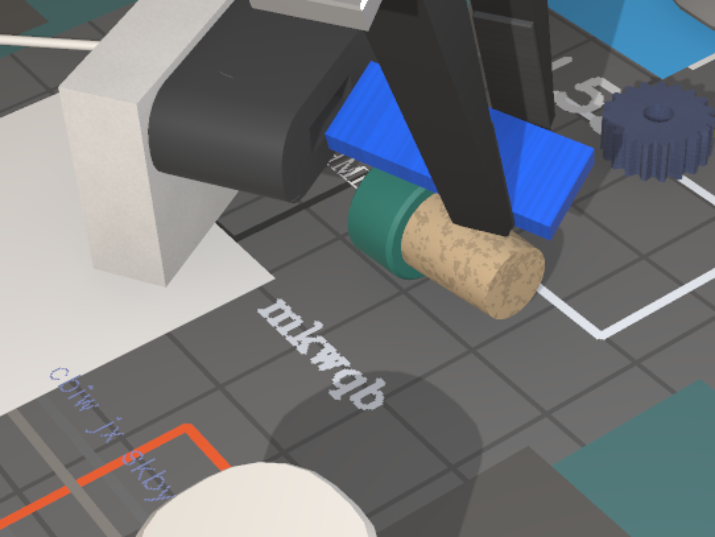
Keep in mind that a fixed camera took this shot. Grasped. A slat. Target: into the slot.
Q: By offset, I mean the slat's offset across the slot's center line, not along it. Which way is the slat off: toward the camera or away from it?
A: Away from the camera, 5 mm.
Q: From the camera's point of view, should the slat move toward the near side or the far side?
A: Toward the near side.
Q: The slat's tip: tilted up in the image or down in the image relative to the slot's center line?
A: Up
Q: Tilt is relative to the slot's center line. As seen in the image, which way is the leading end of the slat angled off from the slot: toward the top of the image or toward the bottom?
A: top
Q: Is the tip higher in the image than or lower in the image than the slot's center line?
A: Higher
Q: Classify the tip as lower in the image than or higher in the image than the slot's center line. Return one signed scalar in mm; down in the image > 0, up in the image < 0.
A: -3
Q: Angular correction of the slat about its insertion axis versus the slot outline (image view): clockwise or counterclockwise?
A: clockwise
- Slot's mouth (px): [331, 113]
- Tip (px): [349, 104]
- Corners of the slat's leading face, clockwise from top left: [370, 60], [373, 75], [328, 148], [324, 133]
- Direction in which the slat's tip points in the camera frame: [-0.85, -0.39, 0.36]
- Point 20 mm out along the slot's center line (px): [413, 131]
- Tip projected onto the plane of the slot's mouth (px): [341, 102]
